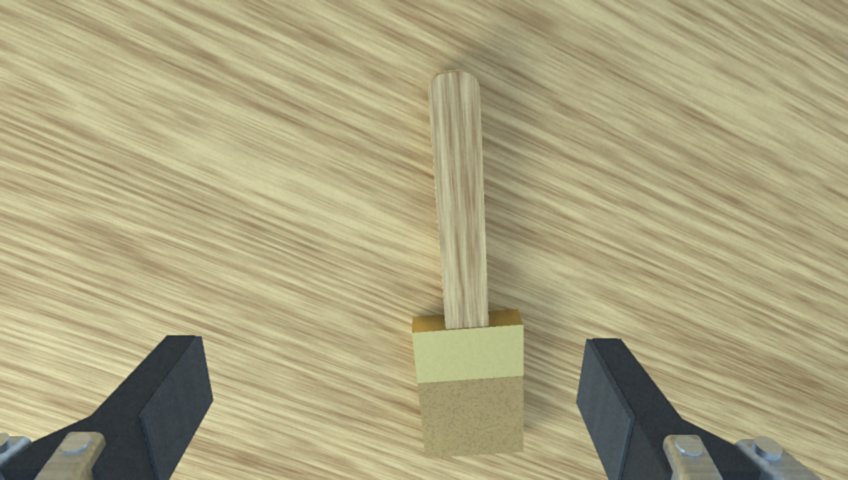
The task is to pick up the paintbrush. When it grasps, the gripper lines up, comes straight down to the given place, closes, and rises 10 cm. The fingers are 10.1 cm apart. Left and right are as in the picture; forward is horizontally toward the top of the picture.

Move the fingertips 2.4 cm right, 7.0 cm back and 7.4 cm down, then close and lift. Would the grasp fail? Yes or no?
No

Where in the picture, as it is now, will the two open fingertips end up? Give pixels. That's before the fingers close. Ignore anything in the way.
(348, 393) and (566, 394)

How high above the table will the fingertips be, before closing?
0.6 cm
